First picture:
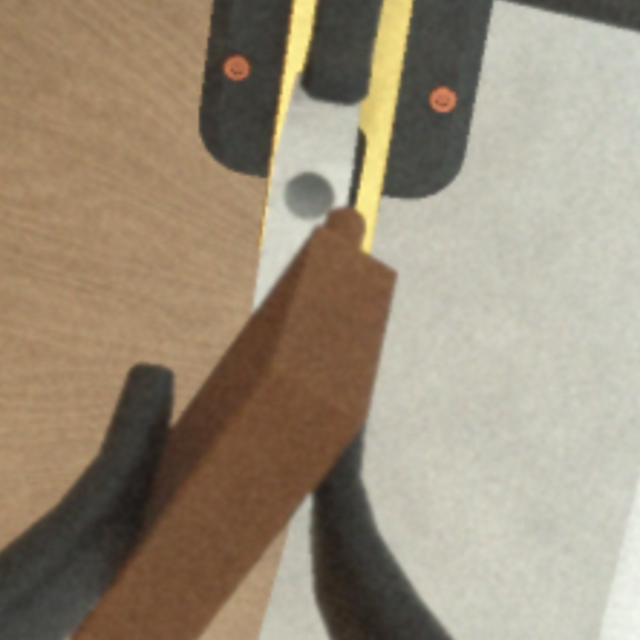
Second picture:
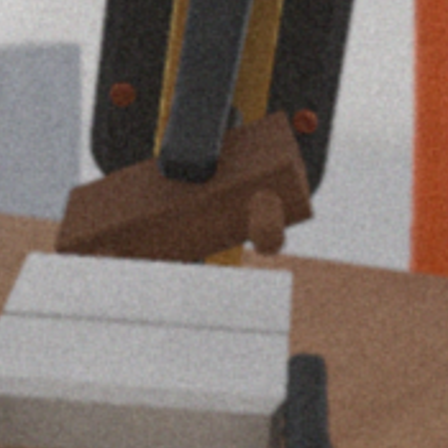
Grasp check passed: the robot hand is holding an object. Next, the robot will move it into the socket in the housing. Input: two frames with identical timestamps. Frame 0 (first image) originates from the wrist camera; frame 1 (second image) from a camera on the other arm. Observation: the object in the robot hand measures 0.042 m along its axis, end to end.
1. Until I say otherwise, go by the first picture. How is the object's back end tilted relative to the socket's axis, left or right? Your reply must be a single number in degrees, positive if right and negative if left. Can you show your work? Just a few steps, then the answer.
Leading end at (287, 304)
30 mm back along its center line: (237, 457)
If it were straight, that would be at (261, 441)
The difference has a component of 20.2 px left
At about 11.19 px/mm, that's 20.2 / 11.19 = 1.8 mm
Its back end leans asin(1.8 / 30) = 3° that way, so its leading end points right
Answer: -3
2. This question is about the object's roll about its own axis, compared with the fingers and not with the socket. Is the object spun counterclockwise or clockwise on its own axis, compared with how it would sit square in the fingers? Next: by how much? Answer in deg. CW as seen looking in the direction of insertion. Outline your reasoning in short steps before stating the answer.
Across its leading end, its midline runs from (270, 293) to (304, 314)
Square in the fingers, that would run from (267, 301) to (307, 306)
So it's rolled about 29° clockwise
Answer: 29 deg clockwise
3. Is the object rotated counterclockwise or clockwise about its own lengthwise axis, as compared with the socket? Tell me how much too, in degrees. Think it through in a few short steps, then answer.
Across its leading end, its midline runs from (270, 293) to (304, 314)
Matched to the socket, that would run from (267, 300) to (307, 307)
So it's rolled about 24° clockwise
Answer: 24 deg clockwise
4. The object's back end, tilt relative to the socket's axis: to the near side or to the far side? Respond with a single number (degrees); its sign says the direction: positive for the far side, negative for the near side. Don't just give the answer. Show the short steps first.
Leading end at (287, 304)
30 mm back along its center line: (237, 457)
If it were straight, that would be at (261, 441)
The difference has a component of 20.2 px to the far side
At about 9.87 px/mm, that's 20.2 / 9.87 = 2.0 mm
Its back end leans asin(2.0 / 30) = 4° that way, so its leading end points to the near side
Answer: 4
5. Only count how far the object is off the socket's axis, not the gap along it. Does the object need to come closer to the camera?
No.
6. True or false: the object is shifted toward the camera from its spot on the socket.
True
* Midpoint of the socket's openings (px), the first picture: (293, 293)
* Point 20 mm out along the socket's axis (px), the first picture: (278, 374)
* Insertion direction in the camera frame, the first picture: [0.03, -0.32, 0.95]
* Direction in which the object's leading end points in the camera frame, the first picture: [0.11, -0.37, 0.92]
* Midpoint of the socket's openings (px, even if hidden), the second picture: (159, 294)
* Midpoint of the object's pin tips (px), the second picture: (182, 272)
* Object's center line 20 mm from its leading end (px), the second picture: (185, 221)
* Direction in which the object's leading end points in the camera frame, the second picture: [0.04, 0.27, -0.96]
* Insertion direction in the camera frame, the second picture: [-0.03, 0.33, -0.94]
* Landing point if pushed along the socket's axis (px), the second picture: (176, 298)
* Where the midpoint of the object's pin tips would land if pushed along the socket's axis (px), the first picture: (293, 275)
